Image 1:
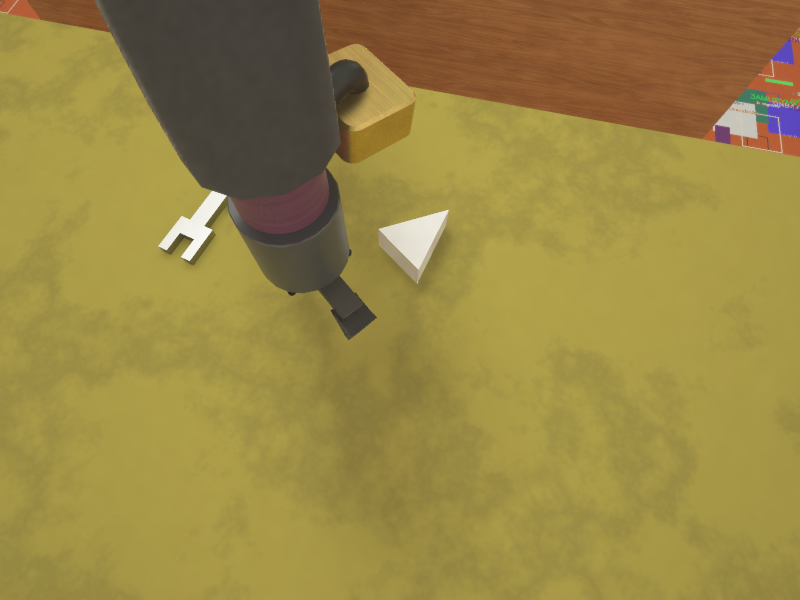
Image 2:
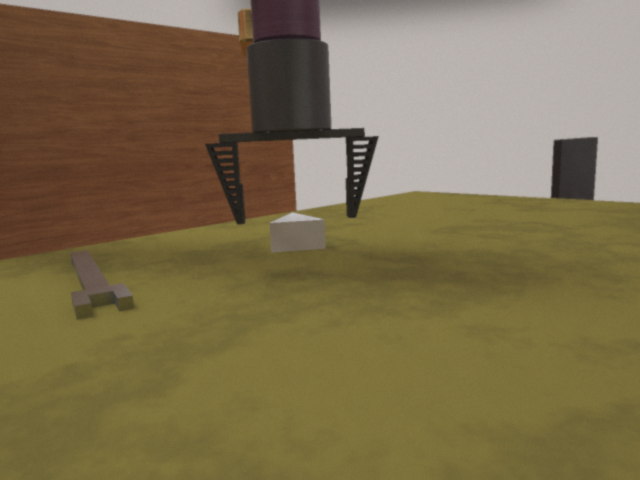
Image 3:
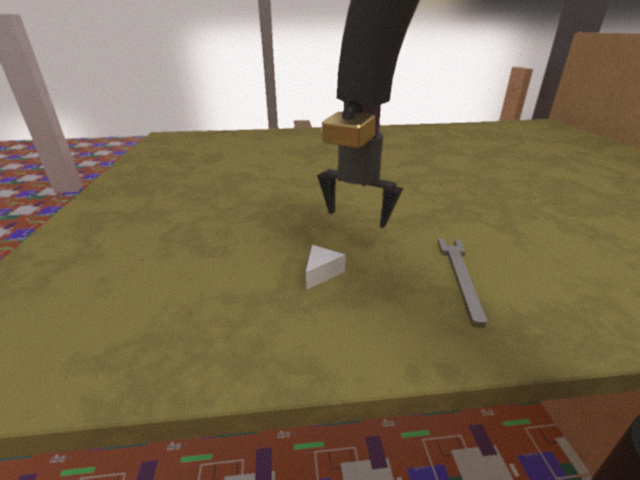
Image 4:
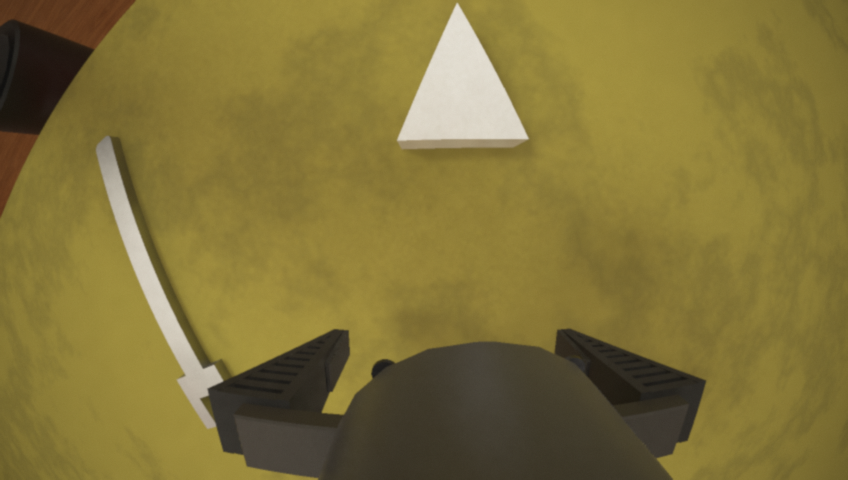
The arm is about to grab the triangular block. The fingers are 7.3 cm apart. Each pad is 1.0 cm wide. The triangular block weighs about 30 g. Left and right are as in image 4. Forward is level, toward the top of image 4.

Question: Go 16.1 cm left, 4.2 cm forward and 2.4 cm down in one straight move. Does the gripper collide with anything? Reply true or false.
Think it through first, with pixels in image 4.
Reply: Path of the gripper's tip: (454, 344) to (123, 222)
Height above the table: 3.8 cm to 1.4 cm
Nothing is in the way.
Answer: false
